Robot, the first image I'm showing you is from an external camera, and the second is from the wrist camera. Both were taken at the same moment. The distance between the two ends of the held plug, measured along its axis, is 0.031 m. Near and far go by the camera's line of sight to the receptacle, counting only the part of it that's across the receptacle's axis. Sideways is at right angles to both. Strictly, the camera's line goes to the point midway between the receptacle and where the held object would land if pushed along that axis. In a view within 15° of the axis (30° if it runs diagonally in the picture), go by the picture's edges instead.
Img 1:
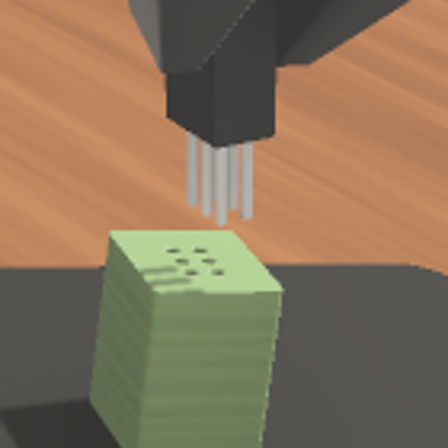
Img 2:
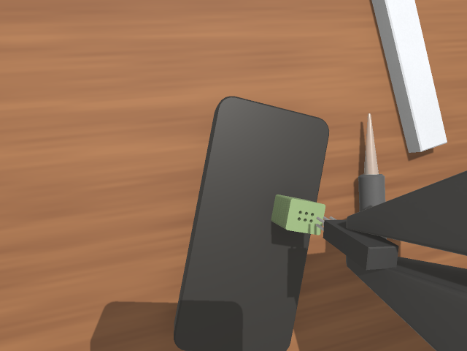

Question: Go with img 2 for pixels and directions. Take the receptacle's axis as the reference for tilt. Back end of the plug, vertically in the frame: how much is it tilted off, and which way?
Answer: 7°, down

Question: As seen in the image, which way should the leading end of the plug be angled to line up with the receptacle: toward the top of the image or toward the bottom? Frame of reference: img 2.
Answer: bottom

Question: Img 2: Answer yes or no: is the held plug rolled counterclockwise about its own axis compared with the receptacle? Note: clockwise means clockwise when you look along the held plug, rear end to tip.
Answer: yes

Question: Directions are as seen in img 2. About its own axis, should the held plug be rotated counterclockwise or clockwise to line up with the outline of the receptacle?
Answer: clockwise

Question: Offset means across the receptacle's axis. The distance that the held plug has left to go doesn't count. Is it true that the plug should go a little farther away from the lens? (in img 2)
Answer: No

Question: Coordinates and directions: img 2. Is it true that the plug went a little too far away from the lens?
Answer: Yes
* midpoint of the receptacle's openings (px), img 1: (194,260)
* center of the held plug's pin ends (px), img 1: (219,210)
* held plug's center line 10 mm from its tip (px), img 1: (220,104)
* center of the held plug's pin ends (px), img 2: (323,221)
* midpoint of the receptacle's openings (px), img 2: (305,217)
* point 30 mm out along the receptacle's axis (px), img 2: (356,236)
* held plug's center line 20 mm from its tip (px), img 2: (357,242)
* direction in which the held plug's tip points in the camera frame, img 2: [-0.16, -0.14, 0.98]
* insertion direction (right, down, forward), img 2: [-0.19, -0.02, 0.98]
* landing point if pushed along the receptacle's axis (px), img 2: (315,218)
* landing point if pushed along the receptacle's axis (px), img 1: (210,277)
